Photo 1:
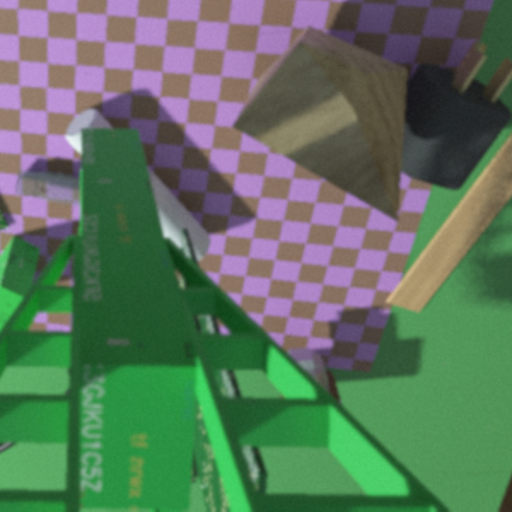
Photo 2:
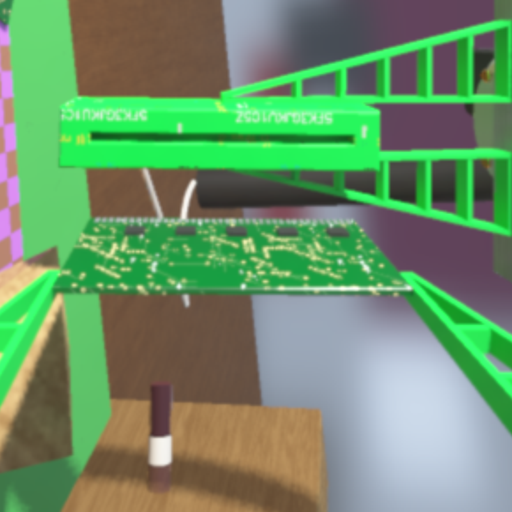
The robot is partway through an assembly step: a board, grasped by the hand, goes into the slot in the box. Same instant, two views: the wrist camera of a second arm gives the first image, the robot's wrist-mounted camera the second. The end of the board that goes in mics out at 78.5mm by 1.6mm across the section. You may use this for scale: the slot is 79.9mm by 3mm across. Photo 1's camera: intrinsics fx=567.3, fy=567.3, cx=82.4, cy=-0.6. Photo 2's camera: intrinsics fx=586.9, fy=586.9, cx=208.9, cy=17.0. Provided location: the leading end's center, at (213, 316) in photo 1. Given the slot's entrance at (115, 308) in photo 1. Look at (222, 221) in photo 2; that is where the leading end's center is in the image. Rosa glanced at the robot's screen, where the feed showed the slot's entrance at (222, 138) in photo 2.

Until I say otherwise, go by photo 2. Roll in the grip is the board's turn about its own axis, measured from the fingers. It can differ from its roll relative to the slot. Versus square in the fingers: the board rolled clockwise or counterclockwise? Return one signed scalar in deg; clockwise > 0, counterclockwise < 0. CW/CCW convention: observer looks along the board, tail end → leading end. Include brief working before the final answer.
Across its leading end, its midline runs from (96, 220) to (347, 222)
Square in the fingers, that would run from (96, 220) to (347, 222)
So it's rolled about 0°
Final answer: 0
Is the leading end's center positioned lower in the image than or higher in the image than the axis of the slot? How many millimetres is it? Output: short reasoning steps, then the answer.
Leading end at (222, 221), slot at (222, 138)
Gap along the axis ≈ 1.5 mm
Pushed straight in, it lands at (222, 219)
Its miss has a component of 80.8 px down in the image
Scale that way ≈ 3.35 px/mm
Offset = 80.8 / 3.35 = 24.1 mm
Final answer: 24.1 mm lower
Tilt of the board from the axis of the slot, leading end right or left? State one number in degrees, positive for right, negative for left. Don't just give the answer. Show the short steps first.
Leading end at (222, 221)
30 mm back along its center line: (228, 260)
If it were straight, that would be at (228, 260)
The difference has a component of 0.1 px left
At about 4.05 px/mm, that's 0.1 / 4.05 = 0.0 mm
Its tail end leans asin(0.0 / 30) = 0° that way
Final answer: 0
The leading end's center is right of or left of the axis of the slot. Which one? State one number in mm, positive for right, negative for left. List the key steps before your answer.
Leading end at (222, 221), slot at (222, 138)
Gap along the axis ≈ 1.5 mm
Pushed straight in, it lands at (222, 219)
Its miss has a component of 0.4 px left
Scale that way ≈ 3.32 px/mm
Offset = 0.4 / 3.32 = 0.1 mm
Final answer: -0.1
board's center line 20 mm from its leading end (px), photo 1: (208, 388)
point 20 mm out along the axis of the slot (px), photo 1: (112, 380)
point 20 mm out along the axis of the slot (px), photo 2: (226, 152)
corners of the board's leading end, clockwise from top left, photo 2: (96, 217), (347, 219), (347, 225), (96, 222)
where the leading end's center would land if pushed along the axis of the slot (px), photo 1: (213, 310)
